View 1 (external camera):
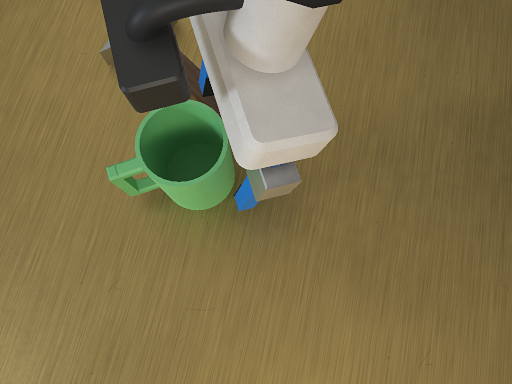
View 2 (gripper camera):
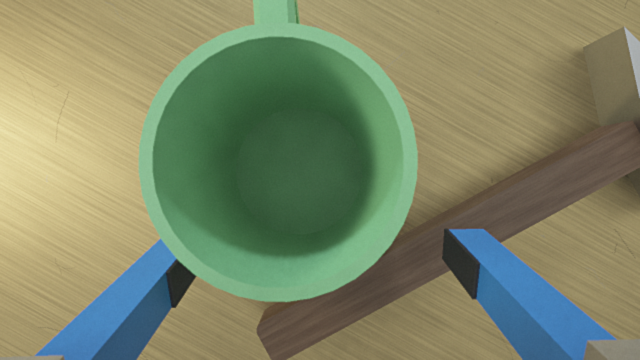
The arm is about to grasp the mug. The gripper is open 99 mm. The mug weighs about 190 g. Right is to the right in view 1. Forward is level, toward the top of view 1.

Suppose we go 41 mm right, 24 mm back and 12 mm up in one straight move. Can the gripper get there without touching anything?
Yes.
